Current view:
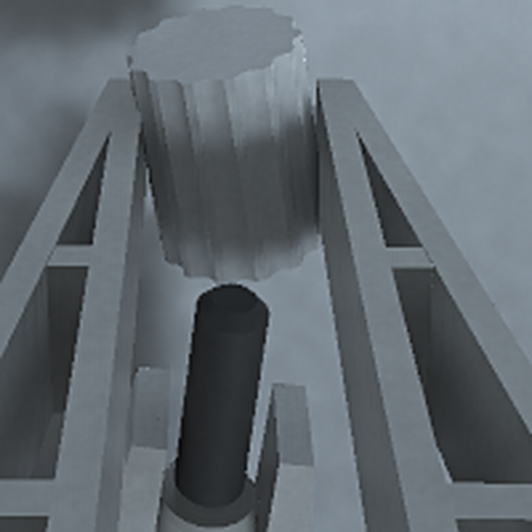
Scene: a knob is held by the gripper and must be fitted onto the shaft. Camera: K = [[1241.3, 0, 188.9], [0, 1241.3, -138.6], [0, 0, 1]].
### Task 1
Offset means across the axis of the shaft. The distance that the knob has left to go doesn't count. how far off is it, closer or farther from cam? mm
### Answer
closer, 1.3 mm
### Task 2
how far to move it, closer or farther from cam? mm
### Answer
farther, 1.3 mm
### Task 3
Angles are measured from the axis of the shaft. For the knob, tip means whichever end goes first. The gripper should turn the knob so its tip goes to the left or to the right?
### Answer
So the tip goes to the left.
